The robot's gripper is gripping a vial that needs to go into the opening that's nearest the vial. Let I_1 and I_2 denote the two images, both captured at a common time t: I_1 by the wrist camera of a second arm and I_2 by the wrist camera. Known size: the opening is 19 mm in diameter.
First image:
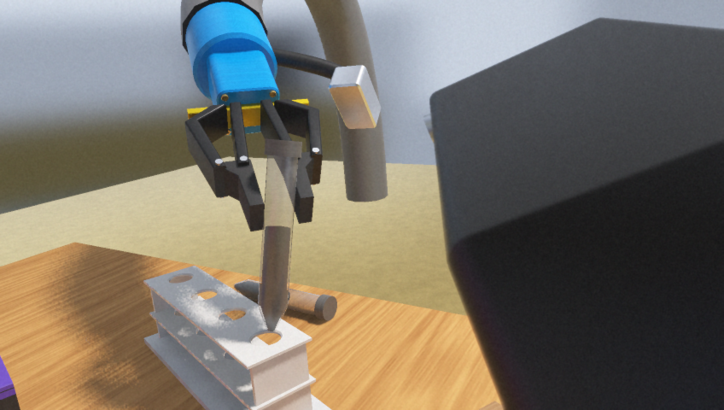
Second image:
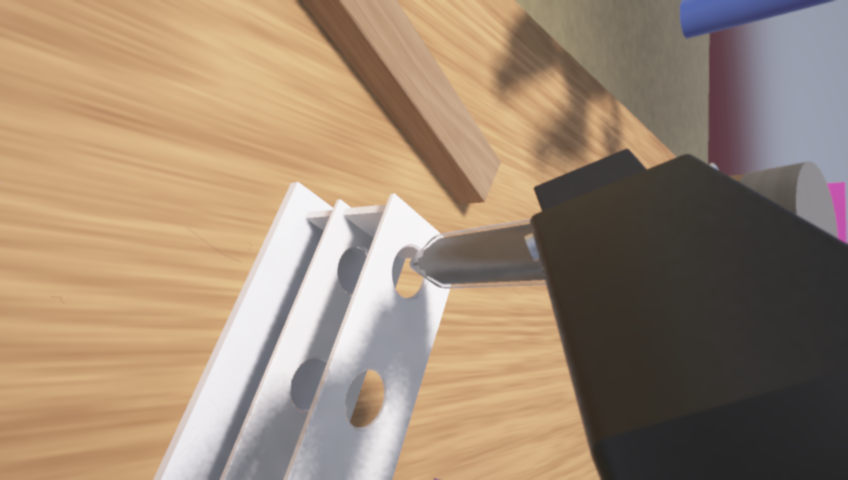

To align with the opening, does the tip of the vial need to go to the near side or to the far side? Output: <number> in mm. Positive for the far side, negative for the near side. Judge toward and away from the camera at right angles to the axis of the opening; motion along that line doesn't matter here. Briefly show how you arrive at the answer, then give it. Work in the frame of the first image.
The first image: tip at (271, 331), opening at (265, 337)
The second image: tip at (414, 264), opening at (411, 272)
Let g be the gap along the axis, d the offset away from the first image's camera, and s the offset to the right in the first image
s ≈ 3.7 mm
In the first image it looks 3.1 mm out along the axis: 0.88 g + 0.47 d = 3.1
In the second image it looks 1.1 mm out along the axis: 0.75 g - 0.52 d - 0.41 s = 1.1
Solving: g = 3.5 mm, d = 0.0 mm
Answer: 0.0
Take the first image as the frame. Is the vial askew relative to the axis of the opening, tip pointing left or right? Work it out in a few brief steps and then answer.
Tip at (271, 331)
50 mm back along its center line: (276, 253)
If it were straight, that would be at (262, 256)
The difference has a component of 14.8 px right
At about 1.67 px/mm, that's 14.8 / 1.67 = 8.9 mm
Its back end leans asin(8.9 / 50) = 10° that way, so its tip points left
Answer: Left
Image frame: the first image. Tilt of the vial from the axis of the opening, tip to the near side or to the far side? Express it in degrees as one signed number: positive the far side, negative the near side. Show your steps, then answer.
Tip at (271, 331)
50 mm back along its center line: (276, 253)
If it were straight, that would be at (262, 256)
The difference has a component of 3.3 px to the far side
At about 0.55 px/mm, that's 3.3 / 0.55 = 6.0 mm
Its back end leans asin(6.0 / 50) = 7° that way, so its tip points to the near side
Answer: -7
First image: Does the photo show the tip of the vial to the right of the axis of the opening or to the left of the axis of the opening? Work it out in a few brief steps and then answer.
Tip at (271, 331), opening at (265, 337)
Gap along the axis ≈ 3.5 mm
Pushed straight in, it lands at (271, 336)
Its miss has a component of 6.0 px right
Scale that way ≈ 1.63 px/mm
Offset = 6.0 / 1.63 = 3.7 mm
Answer: Right
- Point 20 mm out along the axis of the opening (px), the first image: (262, 308)
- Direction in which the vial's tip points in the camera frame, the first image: [-0.08, 0.99, 0.11]
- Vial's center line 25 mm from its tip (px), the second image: (461, 259)
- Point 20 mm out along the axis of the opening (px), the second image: (455, 273)
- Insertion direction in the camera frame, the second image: [-0.76, 0.02, 0.65]
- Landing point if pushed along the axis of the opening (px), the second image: (407, 264)
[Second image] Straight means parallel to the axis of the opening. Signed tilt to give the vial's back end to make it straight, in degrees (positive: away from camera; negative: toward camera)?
+12°
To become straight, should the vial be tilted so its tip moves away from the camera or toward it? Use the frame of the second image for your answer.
It should be tilted so its tip moves toward the camera.
